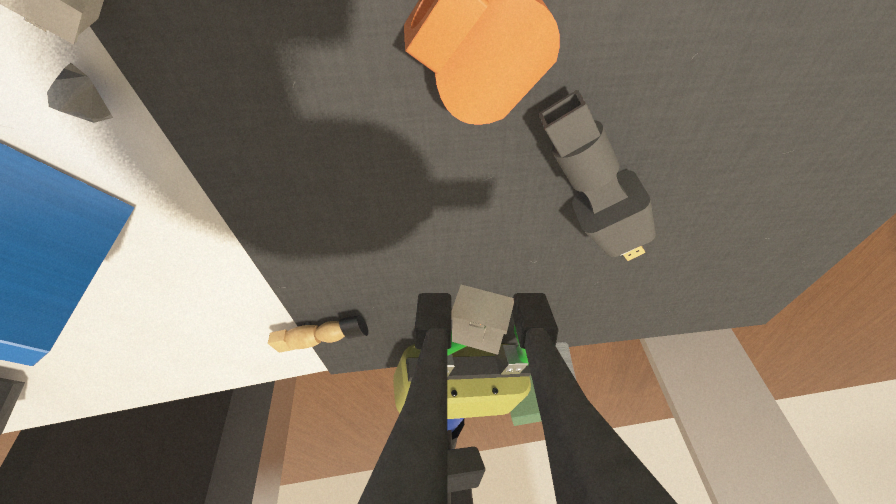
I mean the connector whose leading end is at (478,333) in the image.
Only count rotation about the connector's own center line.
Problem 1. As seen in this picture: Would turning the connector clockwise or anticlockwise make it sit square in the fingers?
anticlockwise
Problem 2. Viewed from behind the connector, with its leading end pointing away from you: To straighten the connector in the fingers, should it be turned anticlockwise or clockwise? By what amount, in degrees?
17° anticlockwise
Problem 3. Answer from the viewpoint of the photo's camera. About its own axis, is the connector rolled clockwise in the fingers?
yes
